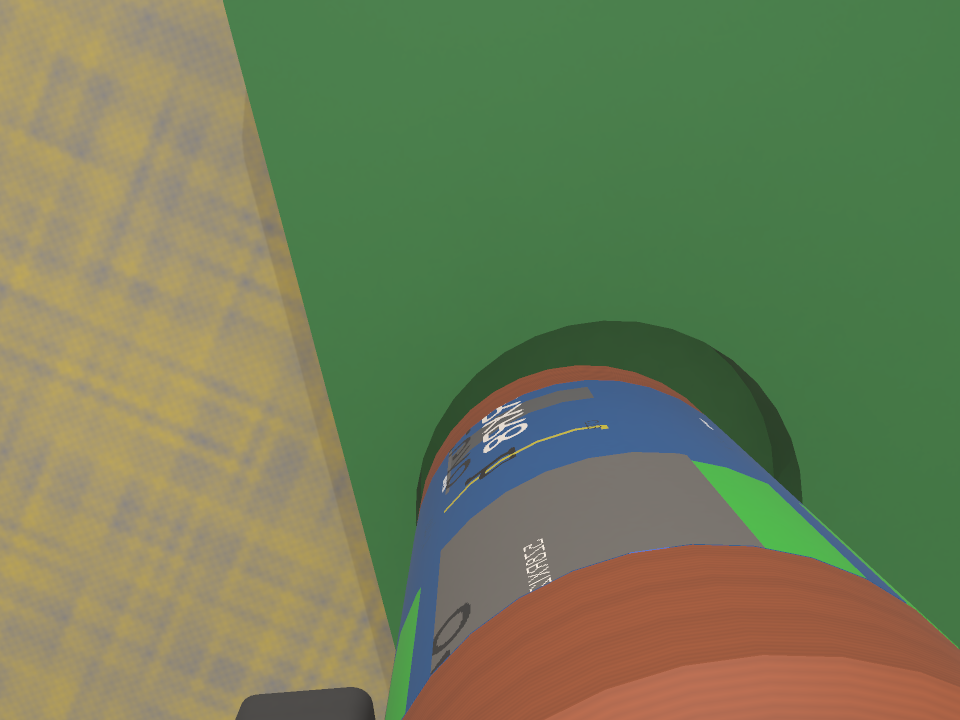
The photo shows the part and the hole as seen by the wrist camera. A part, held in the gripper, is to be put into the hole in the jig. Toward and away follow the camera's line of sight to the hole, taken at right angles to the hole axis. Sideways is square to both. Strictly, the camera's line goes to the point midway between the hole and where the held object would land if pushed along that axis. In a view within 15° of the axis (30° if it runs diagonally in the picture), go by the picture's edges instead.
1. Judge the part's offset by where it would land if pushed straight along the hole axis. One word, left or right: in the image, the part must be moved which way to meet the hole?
right

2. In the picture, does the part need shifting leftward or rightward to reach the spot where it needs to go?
It needs shifting rightward.

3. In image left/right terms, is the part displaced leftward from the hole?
Yes
